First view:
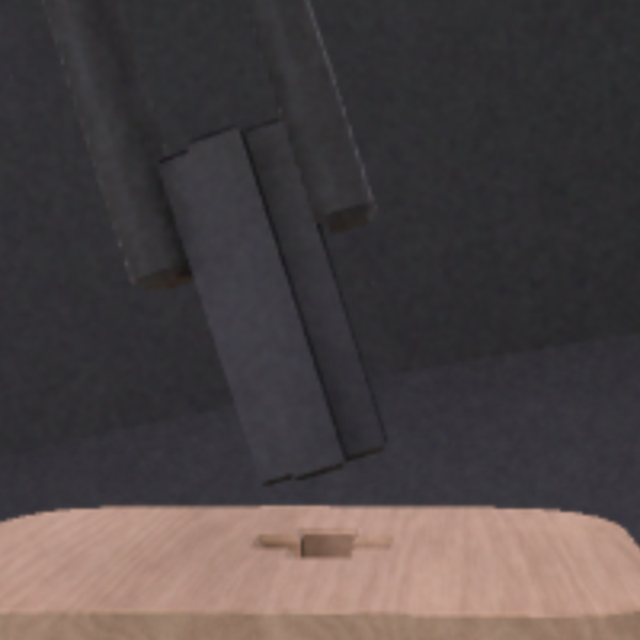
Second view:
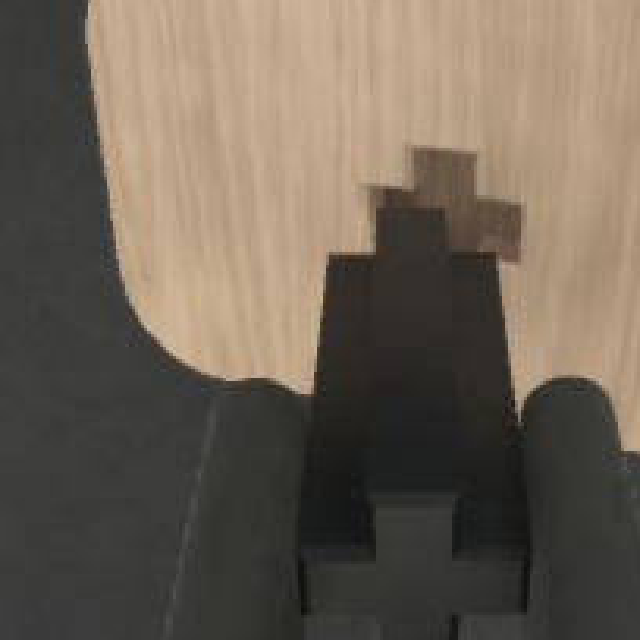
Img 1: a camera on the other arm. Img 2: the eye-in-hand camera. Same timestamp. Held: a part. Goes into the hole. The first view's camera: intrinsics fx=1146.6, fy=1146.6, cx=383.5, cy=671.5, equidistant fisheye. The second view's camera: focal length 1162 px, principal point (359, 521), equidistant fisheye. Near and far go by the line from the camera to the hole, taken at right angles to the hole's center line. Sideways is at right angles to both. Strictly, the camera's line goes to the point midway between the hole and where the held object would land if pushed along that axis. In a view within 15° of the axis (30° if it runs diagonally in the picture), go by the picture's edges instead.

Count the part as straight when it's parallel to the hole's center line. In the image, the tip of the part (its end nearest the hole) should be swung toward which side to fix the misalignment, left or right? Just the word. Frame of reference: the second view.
right

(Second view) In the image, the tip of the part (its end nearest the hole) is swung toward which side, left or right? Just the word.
left

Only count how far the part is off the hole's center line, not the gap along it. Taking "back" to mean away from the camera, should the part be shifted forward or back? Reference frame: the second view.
forward

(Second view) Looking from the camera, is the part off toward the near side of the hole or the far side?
Far side
